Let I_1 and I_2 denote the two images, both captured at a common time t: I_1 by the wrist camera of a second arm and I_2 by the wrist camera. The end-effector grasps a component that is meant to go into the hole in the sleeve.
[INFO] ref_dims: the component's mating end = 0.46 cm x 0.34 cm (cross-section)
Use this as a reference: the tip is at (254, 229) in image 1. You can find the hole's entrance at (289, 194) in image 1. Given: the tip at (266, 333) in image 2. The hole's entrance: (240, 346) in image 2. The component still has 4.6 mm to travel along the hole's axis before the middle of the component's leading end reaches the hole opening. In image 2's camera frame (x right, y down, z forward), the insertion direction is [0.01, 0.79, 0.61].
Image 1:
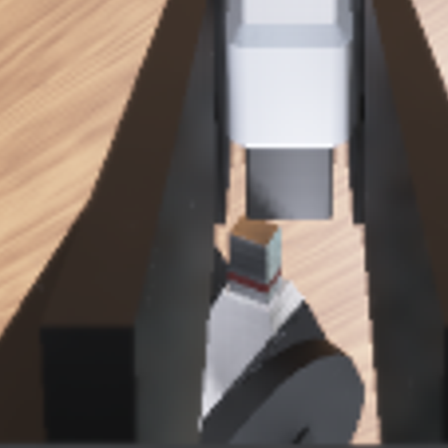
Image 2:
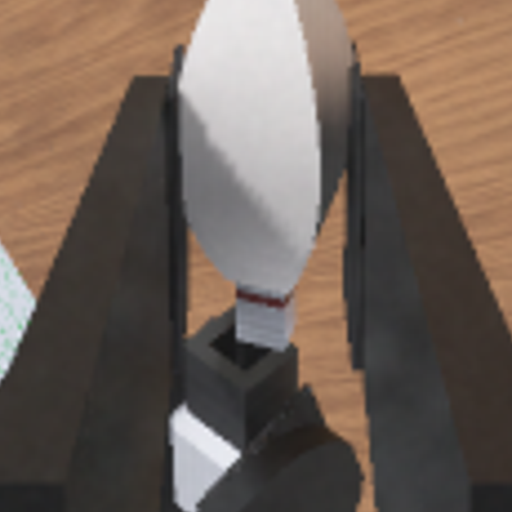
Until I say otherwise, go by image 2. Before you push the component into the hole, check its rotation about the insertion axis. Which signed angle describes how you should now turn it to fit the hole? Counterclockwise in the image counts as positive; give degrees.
-26°

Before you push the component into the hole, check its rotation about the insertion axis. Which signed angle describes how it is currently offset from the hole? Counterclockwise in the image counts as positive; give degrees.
+26°

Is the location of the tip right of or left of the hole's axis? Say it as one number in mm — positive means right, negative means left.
2.4

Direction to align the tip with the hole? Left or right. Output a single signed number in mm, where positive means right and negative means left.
-2.4

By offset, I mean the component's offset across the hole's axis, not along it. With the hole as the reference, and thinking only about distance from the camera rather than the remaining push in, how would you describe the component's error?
Closer to the camera than the target

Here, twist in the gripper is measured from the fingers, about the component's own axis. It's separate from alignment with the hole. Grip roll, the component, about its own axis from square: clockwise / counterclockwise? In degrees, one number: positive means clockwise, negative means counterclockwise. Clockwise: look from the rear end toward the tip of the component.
18

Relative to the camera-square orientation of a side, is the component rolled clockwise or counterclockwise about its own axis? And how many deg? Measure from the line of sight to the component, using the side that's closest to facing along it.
Unclear from this view: probably between 39° clockwise and 10° clockwise. A closer look or another angle would help.
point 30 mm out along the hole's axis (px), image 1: (289, 397)
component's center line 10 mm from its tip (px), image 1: (255, 299)
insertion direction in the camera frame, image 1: [0.00, -0.84, -0.55]
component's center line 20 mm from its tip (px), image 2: (265, 169)
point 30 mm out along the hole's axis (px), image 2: (236, 101)
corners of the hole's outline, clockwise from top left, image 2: (207, 343), (236, 322), (273, 349), (245, 371)
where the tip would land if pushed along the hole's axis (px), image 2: (266, 367)
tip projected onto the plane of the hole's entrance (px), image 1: (254, 195)
